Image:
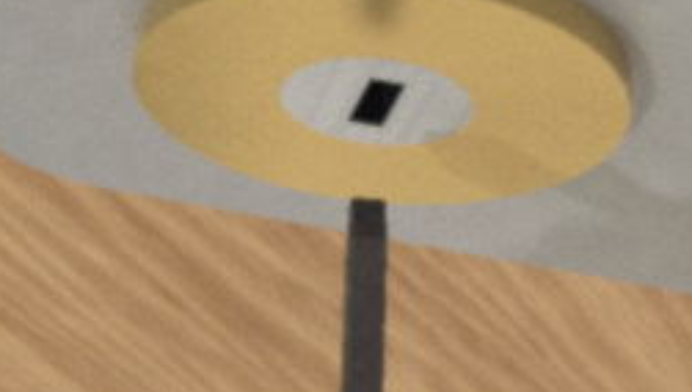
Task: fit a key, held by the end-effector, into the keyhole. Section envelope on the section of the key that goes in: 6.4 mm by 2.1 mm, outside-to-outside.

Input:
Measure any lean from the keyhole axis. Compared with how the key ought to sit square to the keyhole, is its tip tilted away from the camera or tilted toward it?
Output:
Toward it
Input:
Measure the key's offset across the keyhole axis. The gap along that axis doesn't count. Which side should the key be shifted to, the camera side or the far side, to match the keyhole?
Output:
The camera side, 0.8 mm.
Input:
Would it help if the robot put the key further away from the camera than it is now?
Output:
No
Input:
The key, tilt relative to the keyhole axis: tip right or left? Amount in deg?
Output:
2.0° left
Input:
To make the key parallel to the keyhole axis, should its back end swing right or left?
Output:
left
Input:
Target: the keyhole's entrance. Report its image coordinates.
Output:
(376, 102)
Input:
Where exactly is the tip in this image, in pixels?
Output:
(367, 203)
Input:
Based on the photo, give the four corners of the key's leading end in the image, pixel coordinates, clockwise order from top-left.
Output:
(351, 197), (385, 199), (382, 208), (349, 206)
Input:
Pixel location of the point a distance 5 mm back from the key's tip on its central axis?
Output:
(365, 284)
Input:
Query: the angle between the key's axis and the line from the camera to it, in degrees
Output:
72.9
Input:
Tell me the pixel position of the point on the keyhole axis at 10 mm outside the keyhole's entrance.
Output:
(367, 253)
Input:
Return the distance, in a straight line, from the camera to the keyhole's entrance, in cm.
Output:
12.9 cm
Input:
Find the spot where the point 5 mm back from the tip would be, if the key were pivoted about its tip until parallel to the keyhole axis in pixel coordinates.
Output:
(362, 281)
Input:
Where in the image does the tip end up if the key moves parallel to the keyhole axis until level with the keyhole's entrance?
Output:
(372, 107)
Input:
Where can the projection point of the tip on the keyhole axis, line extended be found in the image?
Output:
(370, 198)
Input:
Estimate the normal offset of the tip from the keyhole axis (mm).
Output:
0.8
